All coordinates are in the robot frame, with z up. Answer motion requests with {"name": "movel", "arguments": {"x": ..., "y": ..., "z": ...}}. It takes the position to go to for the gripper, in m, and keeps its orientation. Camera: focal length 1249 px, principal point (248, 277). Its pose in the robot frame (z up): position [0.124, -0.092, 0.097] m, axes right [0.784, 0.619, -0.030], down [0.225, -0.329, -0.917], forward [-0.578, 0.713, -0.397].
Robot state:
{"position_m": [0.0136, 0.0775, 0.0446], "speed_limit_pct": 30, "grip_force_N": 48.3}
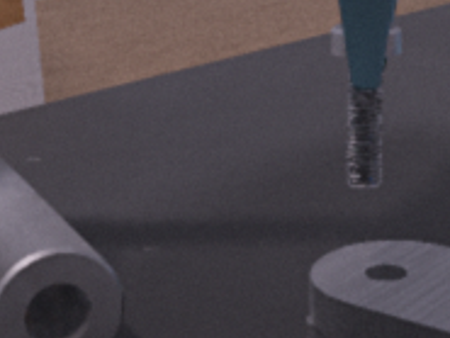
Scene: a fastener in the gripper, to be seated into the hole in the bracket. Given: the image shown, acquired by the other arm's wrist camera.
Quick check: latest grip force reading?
48.3 N
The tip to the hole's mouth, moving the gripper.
{"name": "movel", "arguments": {"x": 0.0172, "y": 0.0792, "z": 0.0284}}
